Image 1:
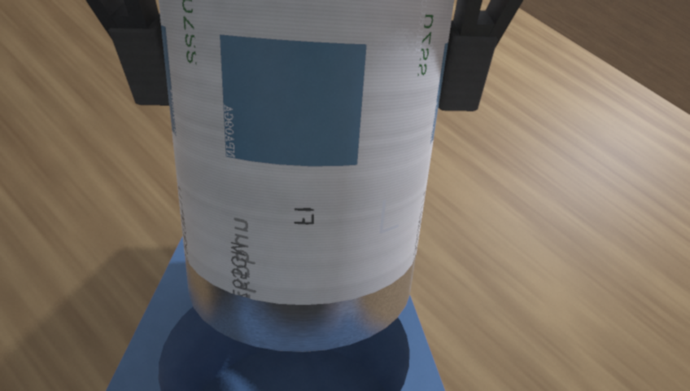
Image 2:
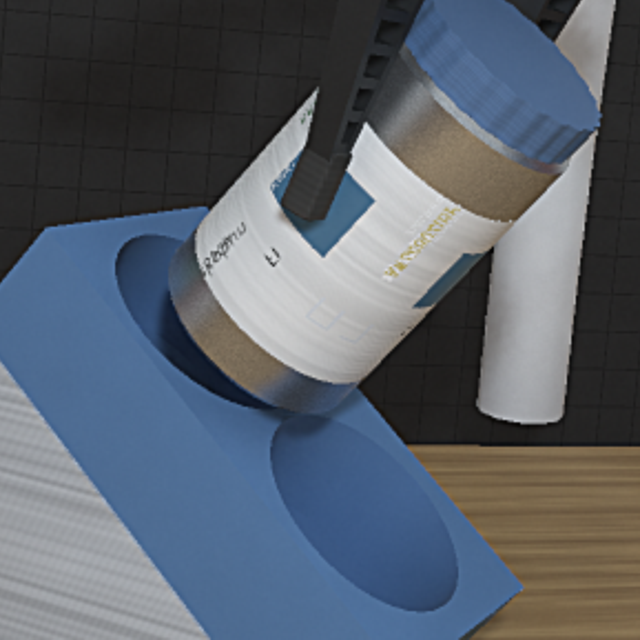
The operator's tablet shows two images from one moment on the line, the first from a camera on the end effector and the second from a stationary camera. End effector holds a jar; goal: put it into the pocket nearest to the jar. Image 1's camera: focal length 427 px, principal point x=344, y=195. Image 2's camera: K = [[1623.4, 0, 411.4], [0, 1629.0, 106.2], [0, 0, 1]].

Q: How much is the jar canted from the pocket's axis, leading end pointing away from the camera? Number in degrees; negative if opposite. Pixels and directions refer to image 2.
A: 2
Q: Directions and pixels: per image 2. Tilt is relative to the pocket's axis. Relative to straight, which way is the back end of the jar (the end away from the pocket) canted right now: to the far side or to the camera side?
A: Camera side
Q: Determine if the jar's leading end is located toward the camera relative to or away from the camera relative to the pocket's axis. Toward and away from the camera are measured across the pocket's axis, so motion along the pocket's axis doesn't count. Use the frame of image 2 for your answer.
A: toward
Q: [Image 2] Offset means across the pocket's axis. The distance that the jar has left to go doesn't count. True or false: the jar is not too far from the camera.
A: True
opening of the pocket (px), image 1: x=288, y=340
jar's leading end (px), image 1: x=302, y=278
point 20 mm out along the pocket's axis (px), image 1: x=286, y=279
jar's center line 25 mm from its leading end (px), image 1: x=304, y=199
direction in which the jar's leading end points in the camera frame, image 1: [-0.06, 0.91, 0.40]
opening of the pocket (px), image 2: x=211, y=319
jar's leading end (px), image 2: x=255, y=329
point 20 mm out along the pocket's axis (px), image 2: x=253, y=271
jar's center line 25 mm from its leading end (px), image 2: x=310, y=269
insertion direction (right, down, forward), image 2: [-0.63, 0.71, 0.31]
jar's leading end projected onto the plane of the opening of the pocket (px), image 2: x=231, y=355
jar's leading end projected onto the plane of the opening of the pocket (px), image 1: x=302, y=308
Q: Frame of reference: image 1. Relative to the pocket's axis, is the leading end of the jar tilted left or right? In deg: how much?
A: left, 2°
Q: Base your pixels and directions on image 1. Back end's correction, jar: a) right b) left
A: b
